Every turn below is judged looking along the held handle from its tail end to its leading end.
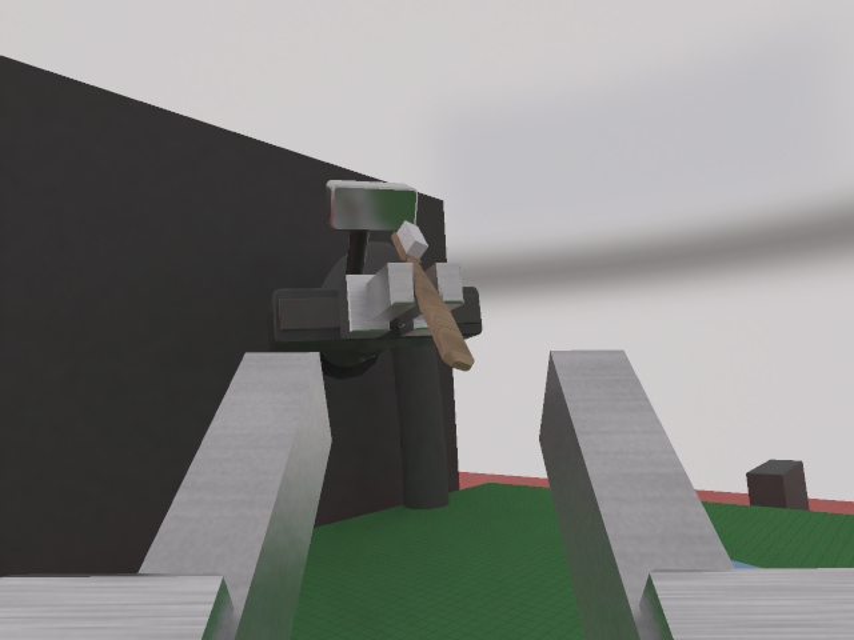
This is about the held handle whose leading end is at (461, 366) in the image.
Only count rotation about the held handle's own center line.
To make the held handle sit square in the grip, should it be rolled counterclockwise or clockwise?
clockwise
